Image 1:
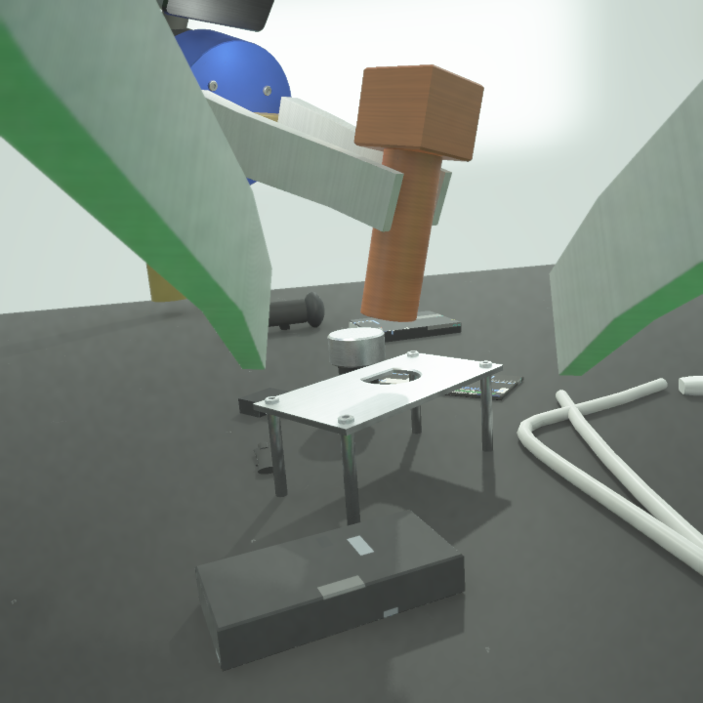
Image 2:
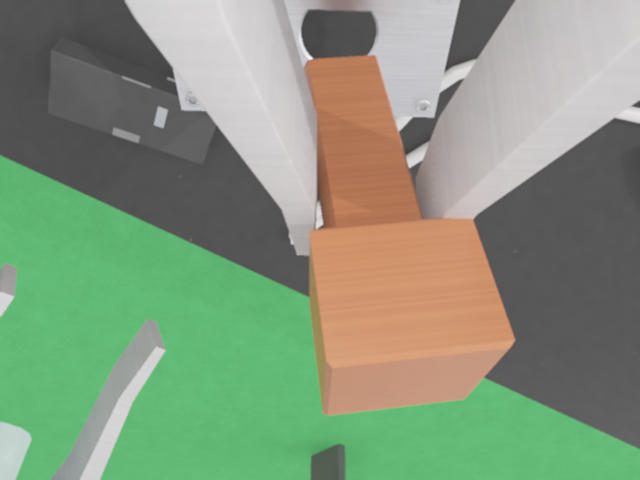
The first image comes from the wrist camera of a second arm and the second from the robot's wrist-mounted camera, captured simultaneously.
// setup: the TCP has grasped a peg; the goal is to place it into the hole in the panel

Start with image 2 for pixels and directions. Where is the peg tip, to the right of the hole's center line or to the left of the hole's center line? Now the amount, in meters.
0.000 m
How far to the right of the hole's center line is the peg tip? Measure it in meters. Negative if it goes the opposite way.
0.000
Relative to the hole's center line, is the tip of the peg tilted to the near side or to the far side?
near side
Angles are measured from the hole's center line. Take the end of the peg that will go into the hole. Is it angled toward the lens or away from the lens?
Toward the lens
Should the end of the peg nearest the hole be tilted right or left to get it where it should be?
right
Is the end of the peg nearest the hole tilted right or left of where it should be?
left
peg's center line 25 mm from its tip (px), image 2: [353, 133]
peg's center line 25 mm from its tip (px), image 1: [396, 258]
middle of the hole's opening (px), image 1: [390, 375]
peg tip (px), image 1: [387, 316]
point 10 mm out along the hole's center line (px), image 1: [389, 353]
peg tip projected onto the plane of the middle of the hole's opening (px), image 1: [391, 375]
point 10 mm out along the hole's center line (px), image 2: [338, 49]
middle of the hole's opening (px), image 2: [338, 34]
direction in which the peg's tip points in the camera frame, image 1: [-0.14, 0.96, 0.23]
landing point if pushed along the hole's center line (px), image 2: [339, 35]
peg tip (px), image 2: [340, 75]
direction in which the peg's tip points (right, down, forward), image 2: [-0.12, -0.83, 0.54]
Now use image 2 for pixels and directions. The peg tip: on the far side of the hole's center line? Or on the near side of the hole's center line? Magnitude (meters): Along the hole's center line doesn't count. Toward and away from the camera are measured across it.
0.000 m
